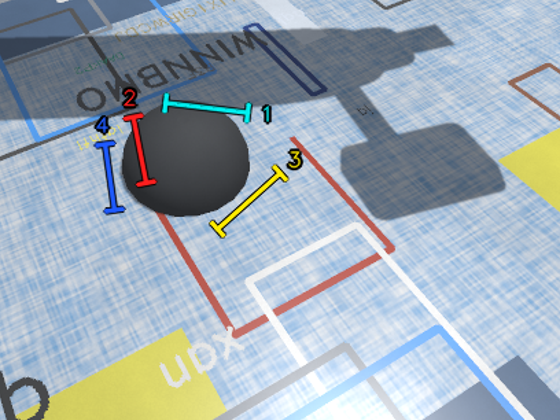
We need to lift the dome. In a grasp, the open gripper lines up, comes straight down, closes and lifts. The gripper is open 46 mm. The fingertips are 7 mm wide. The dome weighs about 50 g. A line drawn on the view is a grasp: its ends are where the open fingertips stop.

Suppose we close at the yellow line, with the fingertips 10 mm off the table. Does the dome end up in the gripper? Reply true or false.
false
